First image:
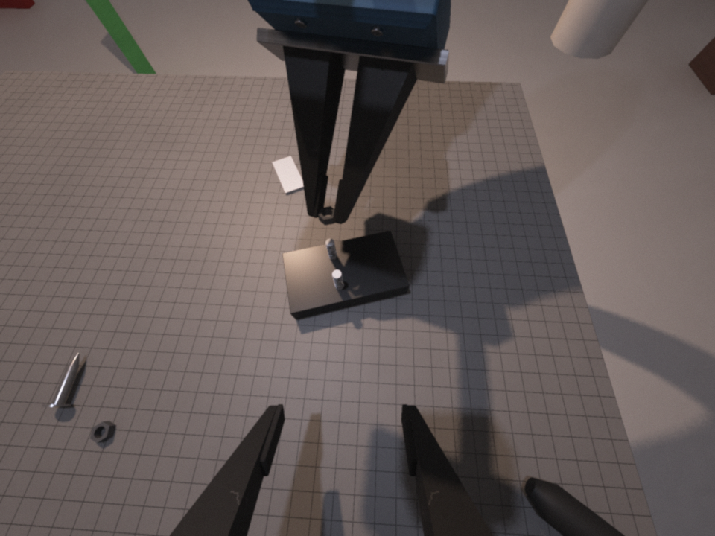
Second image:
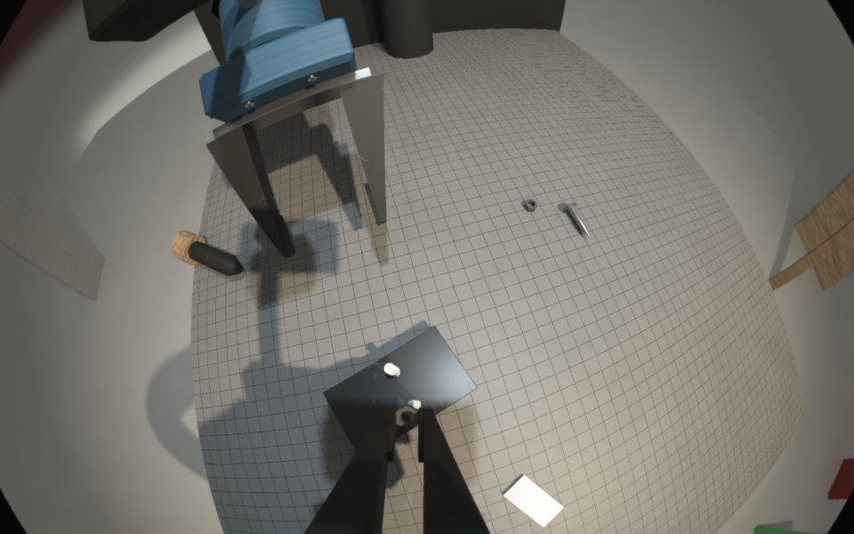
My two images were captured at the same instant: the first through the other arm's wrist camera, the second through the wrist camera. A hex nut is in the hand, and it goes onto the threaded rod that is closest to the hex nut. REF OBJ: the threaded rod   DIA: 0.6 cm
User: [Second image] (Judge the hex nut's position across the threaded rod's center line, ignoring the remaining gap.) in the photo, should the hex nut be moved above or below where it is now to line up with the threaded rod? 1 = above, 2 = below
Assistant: 1
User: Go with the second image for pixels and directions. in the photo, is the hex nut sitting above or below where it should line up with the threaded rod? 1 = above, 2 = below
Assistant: 2
